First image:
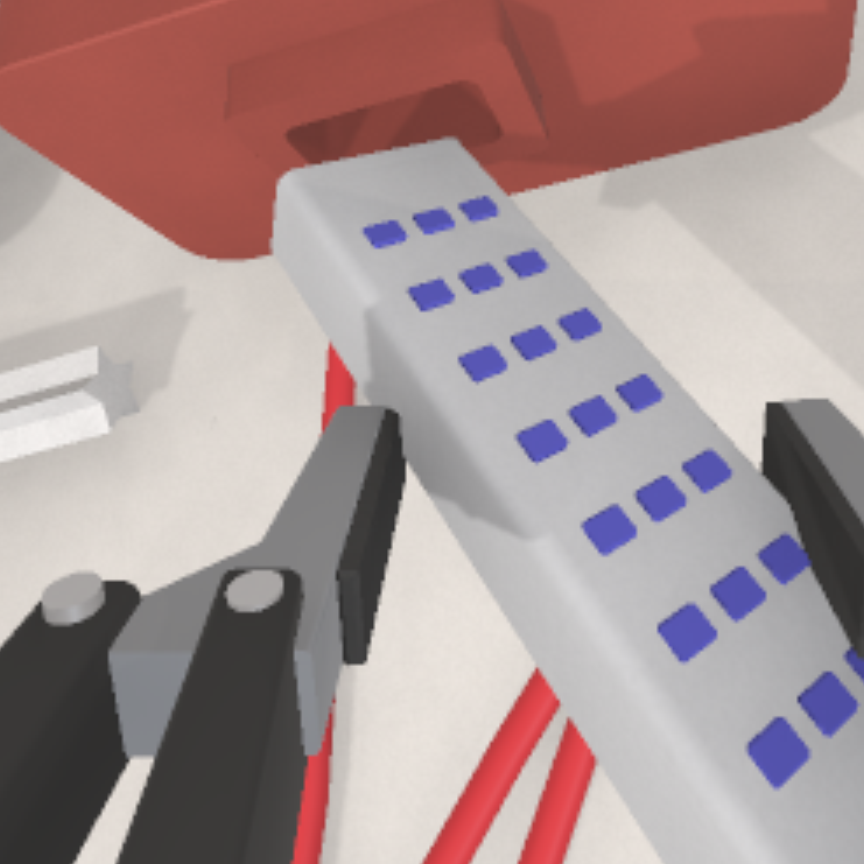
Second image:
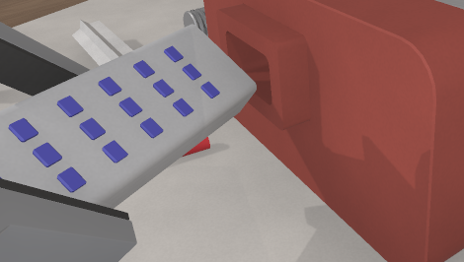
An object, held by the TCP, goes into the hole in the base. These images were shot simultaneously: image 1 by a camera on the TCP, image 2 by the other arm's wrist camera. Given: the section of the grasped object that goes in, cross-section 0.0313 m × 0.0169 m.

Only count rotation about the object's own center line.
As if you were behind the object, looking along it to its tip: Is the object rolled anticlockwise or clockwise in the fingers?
clockwise

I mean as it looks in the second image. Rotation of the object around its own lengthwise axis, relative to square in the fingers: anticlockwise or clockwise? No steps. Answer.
clockwise

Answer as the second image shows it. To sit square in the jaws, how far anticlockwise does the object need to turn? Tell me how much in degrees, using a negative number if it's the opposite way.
19
